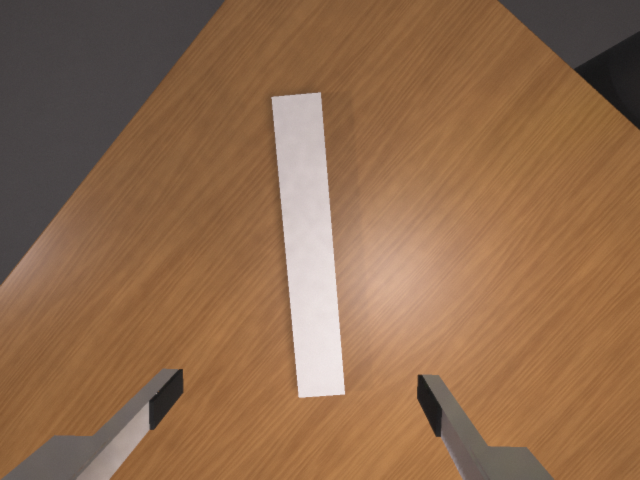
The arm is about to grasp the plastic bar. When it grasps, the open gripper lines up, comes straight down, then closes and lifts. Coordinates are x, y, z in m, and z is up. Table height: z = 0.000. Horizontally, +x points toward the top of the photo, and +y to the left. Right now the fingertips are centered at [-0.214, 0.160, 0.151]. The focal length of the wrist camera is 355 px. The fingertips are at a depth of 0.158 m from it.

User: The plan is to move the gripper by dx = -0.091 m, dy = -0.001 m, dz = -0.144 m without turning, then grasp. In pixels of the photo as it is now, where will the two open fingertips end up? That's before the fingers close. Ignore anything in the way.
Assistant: [253, 403] and [373, 406]

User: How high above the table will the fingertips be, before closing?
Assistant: 0.008 m

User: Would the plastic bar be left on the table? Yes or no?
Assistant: Yes

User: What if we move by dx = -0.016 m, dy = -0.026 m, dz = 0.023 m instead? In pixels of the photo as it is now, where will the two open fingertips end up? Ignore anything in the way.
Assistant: [229, 447] and [500, 454]

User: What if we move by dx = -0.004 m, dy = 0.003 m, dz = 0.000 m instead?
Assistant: [176, 388] and [409, 394]

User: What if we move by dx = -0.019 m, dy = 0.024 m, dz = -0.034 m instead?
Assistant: [166, 384] and [356, 388]

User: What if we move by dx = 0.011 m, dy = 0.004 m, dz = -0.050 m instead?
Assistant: [210, 321] and [389, 325]
